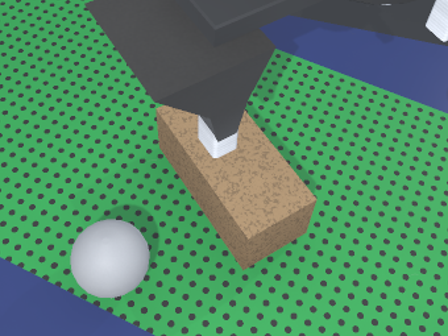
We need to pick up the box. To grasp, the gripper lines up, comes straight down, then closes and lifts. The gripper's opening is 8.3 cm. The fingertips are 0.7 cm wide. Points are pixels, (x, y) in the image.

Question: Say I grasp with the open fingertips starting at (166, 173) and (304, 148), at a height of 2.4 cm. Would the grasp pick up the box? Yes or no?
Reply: Yes
